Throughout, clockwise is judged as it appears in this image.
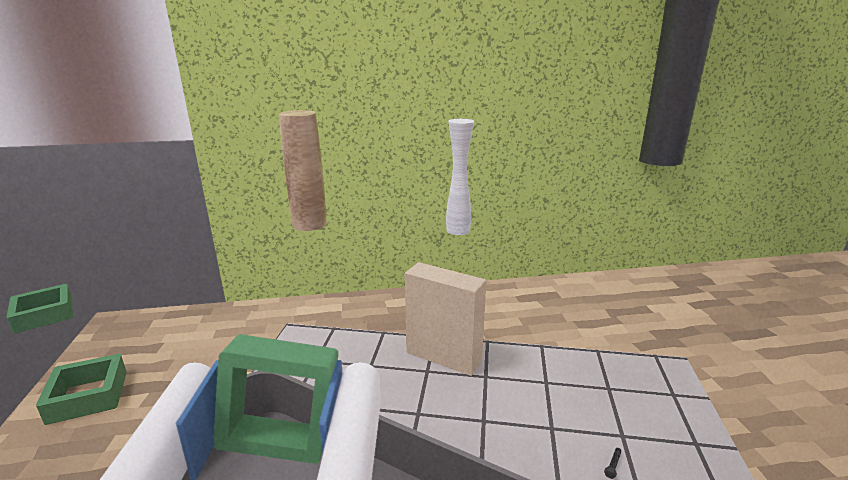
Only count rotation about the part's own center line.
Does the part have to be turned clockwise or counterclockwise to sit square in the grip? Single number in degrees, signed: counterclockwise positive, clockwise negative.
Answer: 9
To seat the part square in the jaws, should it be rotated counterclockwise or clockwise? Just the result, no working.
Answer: counterclockwise
